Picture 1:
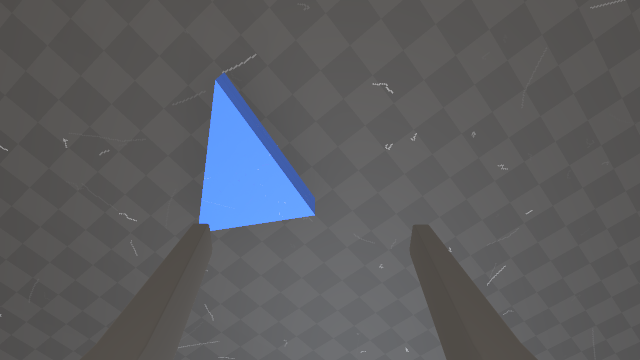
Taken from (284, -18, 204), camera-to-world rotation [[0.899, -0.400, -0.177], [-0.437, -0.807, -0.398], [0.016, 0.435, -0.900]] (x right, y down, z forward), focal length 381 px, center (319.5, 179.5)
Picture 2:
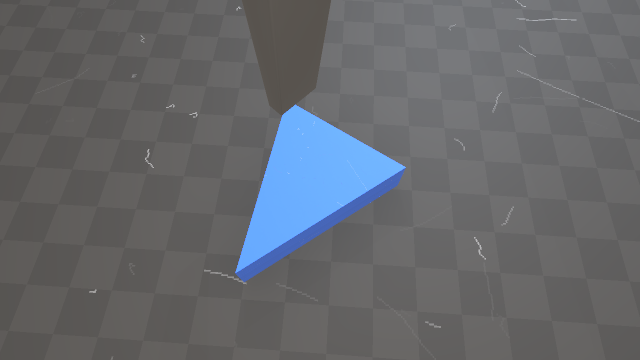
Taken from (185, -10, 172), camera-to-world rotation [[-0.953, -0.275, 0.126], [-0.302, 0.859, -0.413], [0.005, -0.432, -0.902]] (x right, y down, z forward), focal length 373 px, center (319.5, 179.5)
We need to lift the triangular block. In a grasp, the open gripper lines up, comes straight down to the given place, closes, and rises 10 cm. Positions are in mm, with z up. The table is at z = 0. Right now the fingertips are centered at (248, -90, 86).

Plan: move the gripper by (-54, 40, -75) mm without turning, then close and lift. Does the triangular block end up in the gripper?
No.

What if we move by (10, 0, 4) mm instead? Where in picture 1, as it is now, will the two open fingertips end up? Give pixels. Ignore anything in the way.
(231, 233) and (439, 233)

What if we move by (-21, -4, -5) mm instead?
(174, 257) and (361, 258)

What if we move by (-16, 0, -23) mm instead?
(192, 220) and (365, 221)

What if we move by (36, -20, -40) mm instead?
(320, 191) and (478, 192)

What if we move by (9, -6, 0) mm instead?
(241, 240) and (440, 241)

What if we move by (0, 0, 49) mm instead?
(163, 348) and (455, 347)

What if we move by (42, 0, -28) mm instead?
(312, 160) and (489, 161)

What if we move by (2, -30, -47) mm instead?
(269, 227) and (414, 227)
